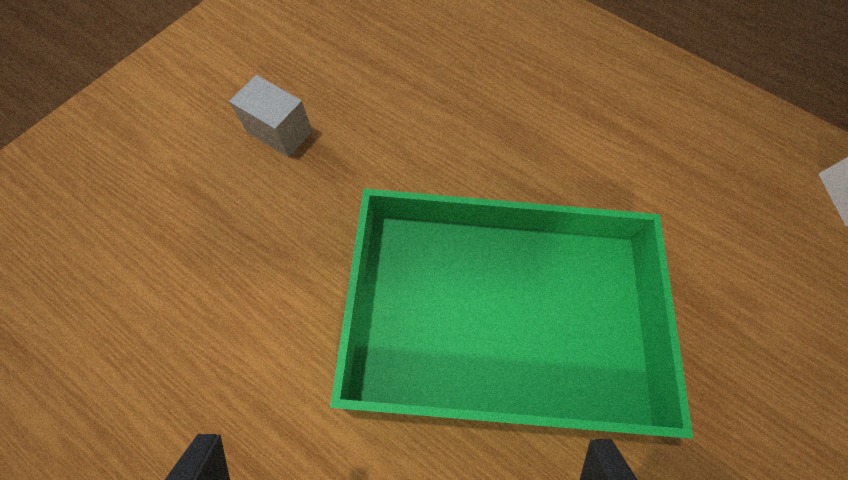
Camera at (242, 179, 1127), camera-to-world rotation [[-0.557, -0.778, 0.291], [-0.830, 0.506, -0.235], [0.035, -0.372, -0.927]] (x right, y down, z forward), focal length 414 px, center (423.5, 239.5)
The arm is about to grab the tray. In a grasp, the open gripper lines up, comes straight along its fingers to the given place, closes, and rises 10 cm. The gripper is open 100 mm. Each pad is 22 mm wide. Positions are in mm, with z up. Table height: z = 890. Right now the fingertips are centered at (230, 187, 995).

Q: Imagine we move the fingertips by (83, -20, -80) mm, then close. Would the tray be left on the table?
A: No.

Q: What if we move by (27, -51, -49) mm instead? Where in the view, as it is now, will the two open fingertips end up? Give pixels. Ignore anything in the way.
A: (356, 317) and (583, 321)

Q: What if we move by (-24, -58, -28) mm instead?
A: (439, 414) and (715, 418)

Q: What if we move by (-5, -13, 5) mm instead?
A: (270, 453) and (635, 457)

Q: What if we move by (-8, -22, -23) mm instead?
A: (324, 434) and (617, 438)
